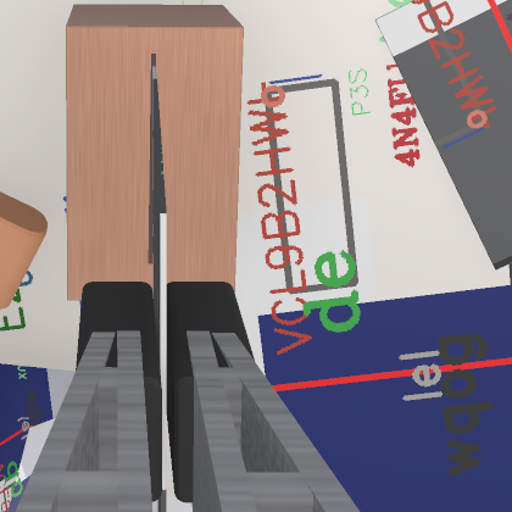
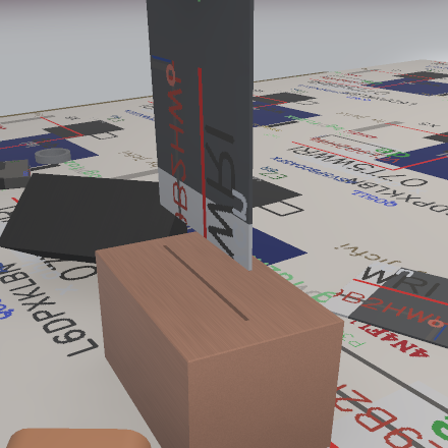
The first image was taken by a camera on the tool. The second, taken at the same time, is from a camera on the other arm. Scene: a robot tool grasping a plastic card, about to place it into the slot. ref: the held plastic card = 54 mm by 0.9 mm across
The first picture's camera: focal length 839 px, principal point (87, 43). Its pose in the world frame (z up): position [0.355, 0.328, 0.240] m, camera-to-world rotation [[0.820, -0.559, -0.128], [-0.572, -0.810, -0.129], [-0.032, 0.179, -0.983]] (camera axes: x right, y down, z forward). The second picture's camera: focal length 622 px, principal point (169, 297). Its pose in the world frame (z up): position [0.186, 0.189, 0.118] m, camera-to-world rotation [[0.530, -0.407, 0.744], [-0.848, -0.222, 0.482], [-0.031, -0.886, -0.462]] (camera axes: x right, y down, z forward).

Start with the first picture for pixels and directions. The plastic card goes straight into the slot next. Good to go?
Yes. It's lined up and straight, so guide it straight in.
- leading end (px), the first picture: (154, 180)
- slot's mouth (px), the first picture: (152, 161)
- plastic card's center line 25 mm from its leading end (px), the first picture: (156, 223)
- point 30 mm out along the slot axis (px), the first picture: (158, 205)
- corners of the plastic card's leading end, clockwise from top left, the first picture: (152, 72), (156, 72), (156, 283), (152, 283)
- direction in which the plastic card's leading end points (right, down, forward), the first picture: [0.07, -0.19, 0.98]
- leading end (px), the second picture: (200, 233)
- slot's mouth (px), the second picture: (200, 278)
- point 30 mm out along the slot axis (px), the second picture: (199, 176)
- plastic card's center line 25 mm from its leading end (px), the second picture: (197, 143)
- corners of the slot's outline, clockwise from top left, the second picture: (163, 246), (167, 246), (247, 317), (243, 319)
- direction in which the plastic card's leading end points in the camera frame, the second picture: [0.06, 0.87, 0.48]
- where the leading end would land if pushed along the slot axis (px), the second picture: (200, 278)
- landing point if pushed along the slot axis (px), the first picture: (152, 161)
